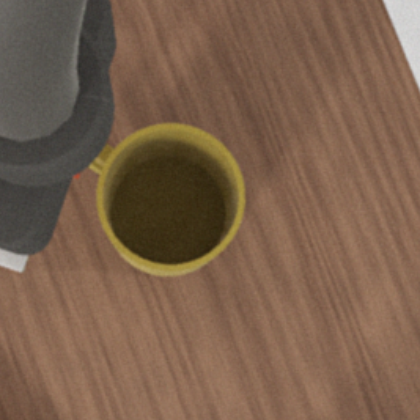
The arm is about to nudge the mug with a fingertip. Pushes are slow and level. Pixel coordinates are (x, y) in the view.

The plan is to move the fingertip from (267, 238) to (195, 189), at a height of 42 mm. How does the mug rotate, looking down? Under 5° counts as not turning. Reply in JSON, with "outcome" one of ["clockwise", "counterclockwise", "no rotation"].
{"outcome": "counterclockwise"}

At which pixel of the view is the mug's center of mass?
(161, 202)
